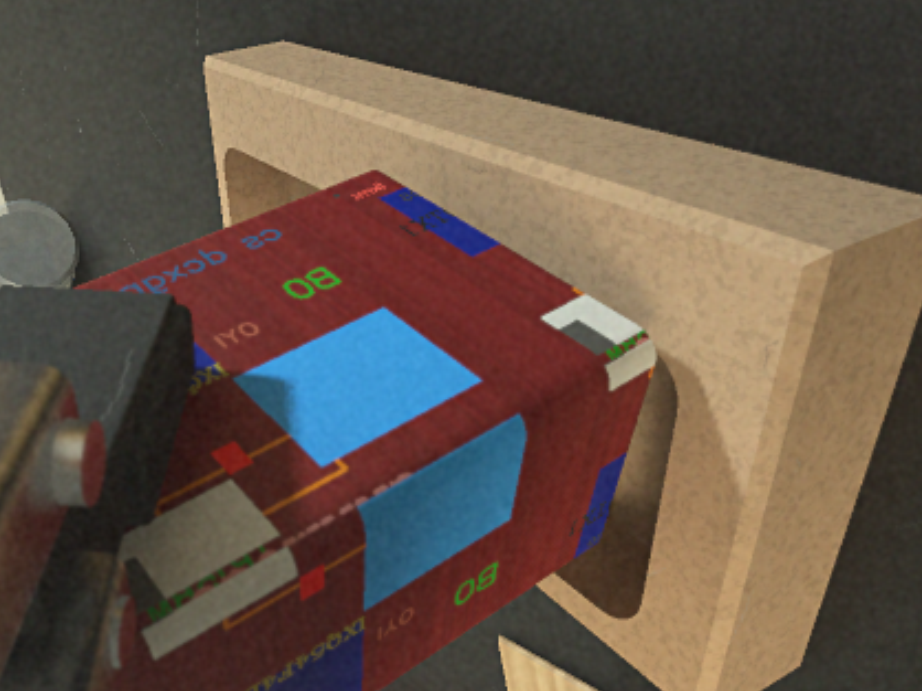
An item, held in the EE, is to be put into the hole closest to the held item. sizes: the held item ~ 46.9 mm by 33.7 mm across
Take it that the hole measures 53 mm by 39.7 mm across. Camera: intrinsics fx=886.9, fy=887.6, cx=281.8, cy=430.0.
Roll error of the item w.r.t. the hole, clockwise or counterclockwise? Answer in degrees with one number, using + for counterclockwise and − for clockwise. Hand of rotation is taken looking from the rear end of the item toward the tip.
-10
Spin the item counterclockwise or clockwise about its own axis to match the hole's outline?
counterclockwise
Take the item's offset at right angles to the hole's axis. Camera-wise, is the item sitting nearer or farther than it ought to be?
nearer
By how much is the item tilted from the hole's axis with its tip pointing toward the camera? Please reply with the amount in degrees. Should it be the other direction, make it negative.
-1
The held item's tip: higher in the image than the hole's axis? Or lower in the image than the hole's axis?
higher
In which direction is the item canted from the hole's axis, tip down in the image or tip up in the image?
up
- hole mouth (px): [503, 414]
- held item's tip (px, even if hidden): [480, 352]
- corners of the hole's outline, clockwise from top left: [390, 222], [686, 362], [635, 638], [394, 445]
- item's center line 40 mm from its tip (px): [211, 493]
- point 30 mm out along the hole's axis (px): [314, 491]
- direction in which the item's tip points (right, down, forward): [0.83, -0.42, 0.38]
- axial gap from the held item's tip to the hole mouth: 4.9 mm
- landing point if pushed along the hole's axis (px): [510, 341]
